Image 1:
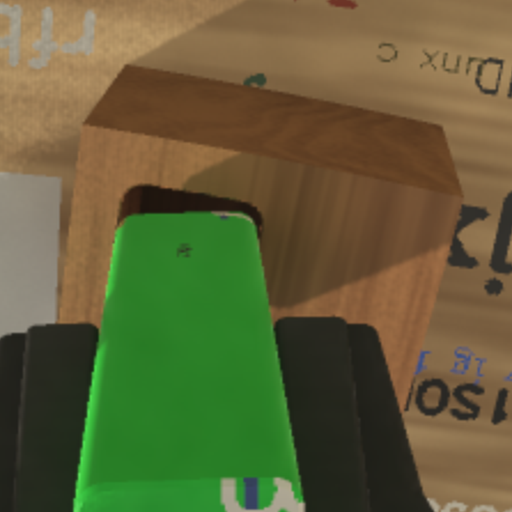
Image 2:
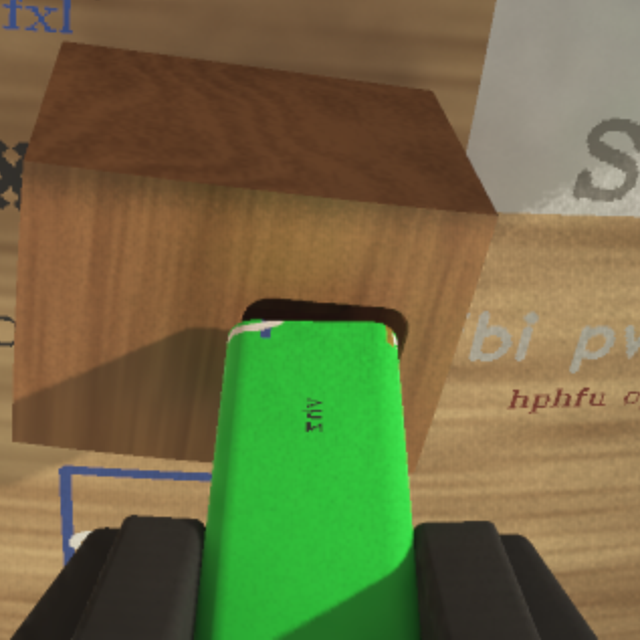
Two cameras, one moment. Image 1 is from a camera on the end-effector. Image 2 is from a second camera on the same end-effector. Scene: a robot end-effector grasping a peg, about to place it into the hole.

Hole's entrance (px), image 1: (184, 258)
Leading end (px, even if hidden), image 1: (187, 277)
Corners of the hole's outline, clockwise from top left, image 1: (124, 181), (266, 207), (241, 332), (107, 308)
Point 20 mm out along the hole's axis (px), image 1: (162, 333)
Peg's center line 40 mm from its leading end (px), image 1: (188, 446)
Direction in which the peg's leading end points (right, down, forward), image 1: [-0.10, -0.51, 0.85]
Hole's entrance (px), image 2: (314, 370)
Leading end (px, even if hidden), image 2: (311, 380)
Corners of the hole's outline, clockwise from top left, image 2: (246, 297), (411, 311), (375, 433), (222, 423)
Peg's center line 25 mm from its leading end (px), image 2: (308, 584)
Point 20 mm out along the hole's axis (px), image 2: (340, 513)
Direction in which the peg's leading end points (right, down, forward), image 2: [0.00, -0.43, 0.90]
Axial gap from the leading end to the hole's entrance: 2.9 mm
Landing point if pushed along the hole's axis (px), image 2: (308, 362)
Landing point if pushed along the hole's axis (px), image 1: (189, 267)
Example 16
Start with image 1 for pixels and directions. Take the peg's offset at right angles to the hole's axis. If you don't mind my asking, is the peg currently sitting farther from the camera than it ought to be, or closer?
farther
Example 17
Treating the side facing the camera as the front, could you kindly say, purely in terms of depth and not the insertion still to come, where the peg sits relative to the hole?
Behind it
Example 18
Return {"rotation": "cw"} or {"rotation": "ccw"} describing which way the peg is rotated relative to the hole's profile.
{"rotation": "ccw"}
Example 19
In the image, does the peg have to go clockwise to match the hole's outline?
Yes.
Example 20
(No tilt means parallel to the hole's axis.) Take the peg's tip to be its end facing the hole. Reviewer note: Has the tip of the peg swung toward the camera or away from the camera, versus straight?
The tip has swung 4° away from the camera.
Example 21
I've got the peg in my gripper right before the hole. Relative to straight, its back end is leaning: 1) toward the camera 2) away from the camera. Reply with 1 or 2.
1
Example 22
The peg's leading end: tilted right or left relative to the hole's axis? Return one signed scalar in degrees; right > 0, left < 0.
-6
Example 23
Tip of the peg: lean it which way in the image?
Right
